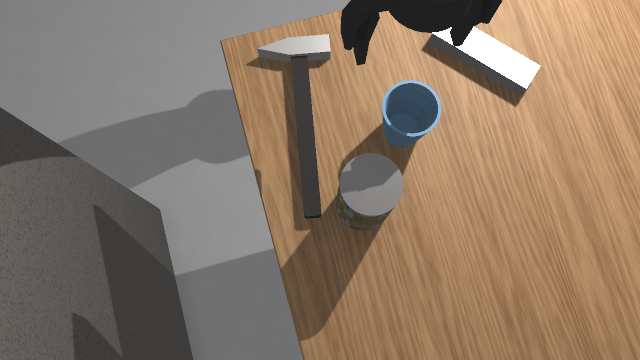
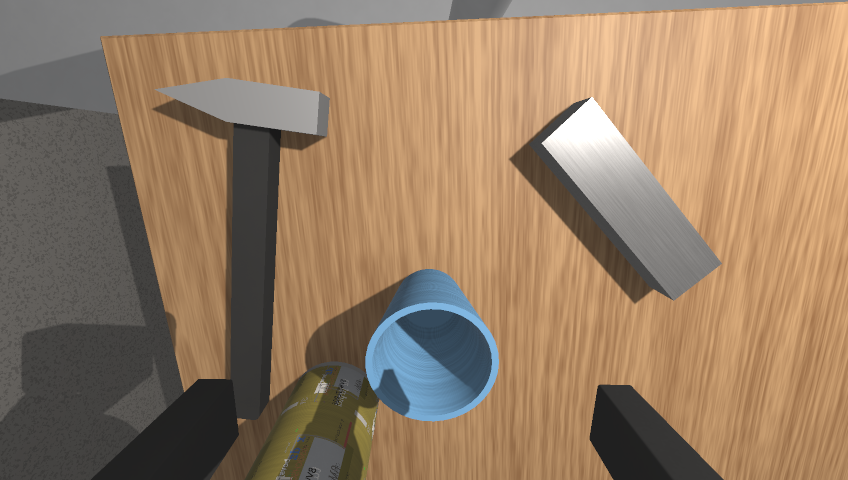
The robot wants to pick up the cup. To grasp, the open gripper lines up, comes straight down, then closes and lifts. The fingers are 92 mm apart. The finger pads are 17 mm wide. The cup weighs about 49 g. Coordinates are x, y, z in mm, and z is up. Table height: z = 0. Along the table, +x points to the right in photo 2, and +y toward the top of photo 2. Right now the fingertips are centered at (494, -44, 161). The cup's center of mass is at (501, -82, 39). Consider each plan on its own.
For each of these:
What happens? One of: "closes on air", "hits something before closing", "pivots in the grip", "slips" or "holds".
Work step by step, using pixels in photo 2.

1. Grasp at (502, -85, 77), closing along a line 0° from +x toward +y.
Open fingertips: (346, 364) and (524, 362)
Their height above the table: 77 mm
Way in: clear.
The fingers overlap it by 5 mm from their tips.
Width at the pads: 66 mm
Once gripped, the pads press on it head-on.
Weight: about 49 g
Center of mass: (430, 324), 5 mm horizontally from the middle of where it's gripped
The pads can hold that.
Answer: holds

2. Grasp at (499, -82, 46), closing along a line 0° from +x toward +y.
Open fingertips: (350, 330) and (504, 328)
Their height above the table: 46 mm
Way in: clear.
The fingers overlap it by 35 mm from their tips.
Width at the pads: 66 mm
Once gripped, the pads press on it head-on.
Weight: about 49 g
Center of mass: (430, 324), 1 mm horizontally from the middle of where it's gripped
The pads can hold that.
Answer: holds
